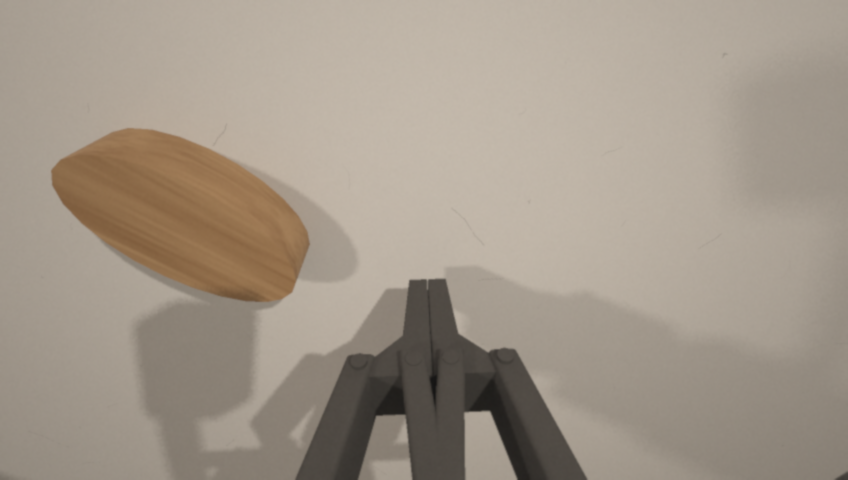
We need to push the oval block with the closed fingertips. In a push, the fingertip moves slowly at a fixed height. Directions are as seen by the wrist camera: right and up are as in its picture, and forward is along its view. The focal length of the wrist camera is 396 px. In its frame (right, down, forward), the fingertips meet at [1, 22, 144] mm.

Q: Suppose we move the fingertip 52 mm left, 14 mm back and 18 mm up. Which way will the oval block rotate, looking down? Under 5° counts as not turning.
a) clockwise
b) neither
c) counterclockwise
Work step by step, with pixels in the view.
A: The push goes from [427, 299] to [269, 250].
In the view, it goes mostly left.
The center of mass is at [200, 219]. Projected to the push's height, it's at [193, 228].
The push's line passes through the center of mass.
Pushing left, through the center of mass, slides it with almost no turn.
Answer: b

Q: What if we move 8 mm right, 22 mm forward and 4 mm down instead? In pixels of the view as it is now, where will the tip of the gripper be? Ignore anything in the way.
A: [445, 300]

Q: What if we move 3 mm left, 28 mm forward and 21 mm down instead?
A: [420, 337]

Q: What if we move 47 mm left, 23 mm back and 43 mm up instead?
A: [276, 168]

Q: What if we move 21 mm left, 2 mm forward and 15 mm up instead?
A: [370, 256]
